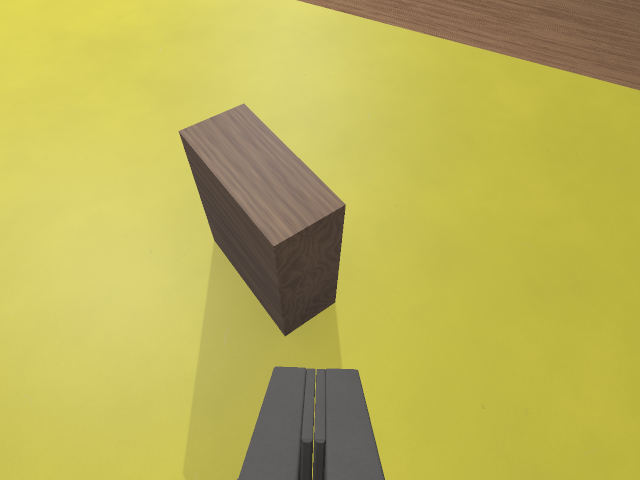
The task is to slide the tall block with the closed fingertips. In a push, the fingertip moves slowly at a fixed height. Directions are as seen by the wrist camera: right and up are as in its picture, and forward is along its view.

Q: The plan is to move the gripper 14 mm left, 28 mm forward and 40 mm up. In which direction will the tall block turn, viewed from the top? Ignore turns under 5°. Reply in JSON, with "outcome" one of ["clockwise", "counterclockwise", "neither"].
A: {"outcome": "neither"}
